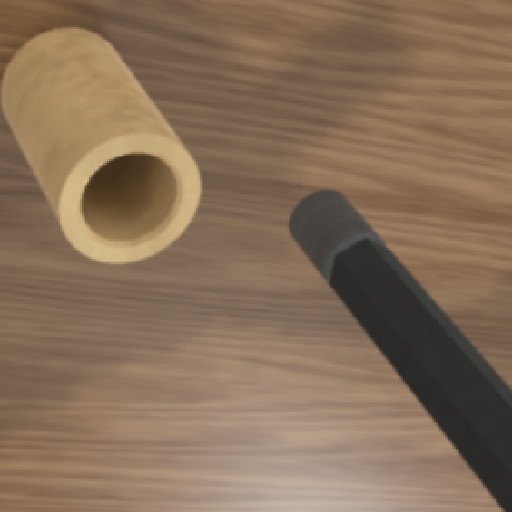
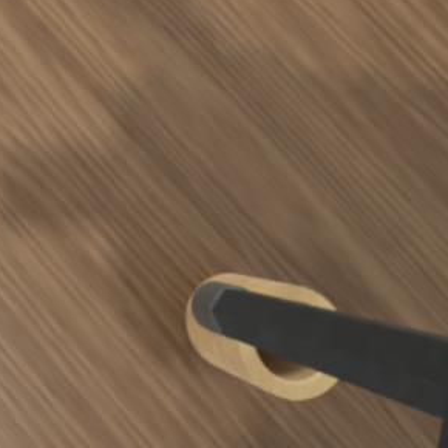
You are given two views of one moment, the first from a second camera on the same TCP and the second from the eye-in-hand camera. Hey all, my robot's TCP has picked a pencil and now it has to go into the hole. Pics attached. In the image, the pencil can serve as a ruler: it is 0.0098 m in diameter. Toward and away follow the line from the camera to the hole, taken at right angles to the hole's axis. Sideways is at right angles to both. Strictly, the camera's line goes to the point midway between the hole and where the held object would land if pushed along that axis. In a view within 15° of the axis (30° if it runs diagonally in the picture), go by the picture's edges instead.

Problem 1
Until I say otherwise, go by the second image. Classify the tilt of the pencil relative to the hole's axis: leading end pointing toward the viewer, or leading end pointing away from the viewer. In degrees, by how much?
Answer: 0.0 degrees
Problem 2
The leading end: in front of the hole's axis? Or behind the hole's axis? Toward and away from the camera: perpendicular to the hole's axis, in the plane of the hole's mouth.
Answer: in front
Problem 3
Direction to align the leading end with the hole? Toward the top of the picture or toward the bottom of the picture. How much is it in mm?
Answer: down, 2.0 mm
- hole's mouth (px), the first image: (130,200)
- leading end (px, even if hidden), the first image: (316,214)
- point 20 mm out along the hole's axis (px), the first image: (171,267)
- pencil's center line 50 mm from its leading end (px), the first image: (487,423)
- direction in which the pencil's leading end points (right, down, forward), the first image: [-0.27, -0.60, 0.75]
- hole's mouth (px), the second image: (293,341)
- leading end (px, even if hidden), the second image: (214,306)
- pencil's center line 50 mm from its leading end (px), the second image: (310,335)
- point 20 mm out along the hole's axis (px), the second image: (330,354)
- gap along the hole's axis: 18.4 mm
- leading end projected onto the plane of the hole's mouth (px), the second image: (188,298)
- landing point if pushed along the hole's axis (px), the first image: (269,157)
